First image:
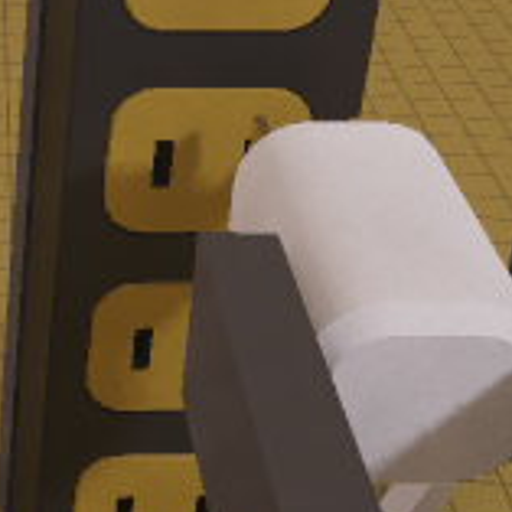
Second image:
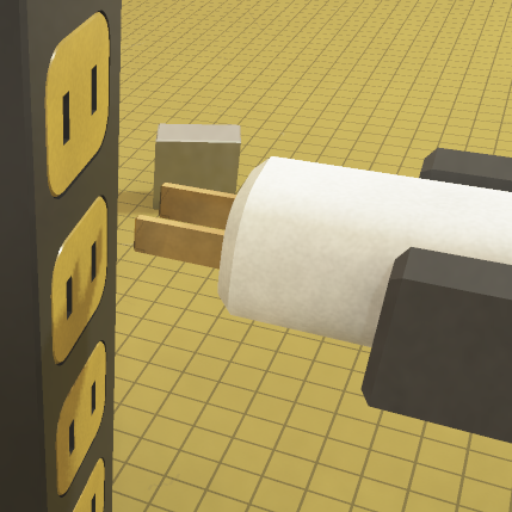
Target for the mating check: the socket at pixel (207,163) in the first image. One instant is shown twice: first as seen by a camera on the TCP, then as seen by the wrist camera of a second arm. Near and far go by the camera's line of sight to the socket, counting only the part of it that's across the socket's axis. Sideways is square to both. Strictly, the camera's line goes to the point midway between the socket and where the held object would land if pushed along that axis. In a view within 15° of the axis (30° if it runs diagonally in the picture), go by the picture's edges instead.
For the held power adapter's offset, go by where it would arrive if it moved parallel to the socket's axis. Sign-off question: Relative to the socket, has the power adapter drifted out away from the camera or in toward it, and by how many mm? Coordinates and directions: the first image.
In toward the camera, 1.9 mm

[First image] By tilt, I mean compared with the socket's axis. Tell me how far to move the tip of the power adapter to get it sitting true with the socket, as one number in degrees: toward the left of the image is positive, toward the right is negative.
4°

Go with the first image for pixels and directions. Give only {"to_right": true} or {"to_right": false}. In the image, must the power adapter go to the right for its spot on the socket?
{"to_right": false}

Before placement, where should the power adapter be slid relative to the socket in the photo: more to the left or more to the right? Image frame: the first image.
It should be slid more to the left.

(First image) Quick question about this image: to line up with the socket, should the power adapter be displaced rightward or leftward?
It should be displaced leftward.
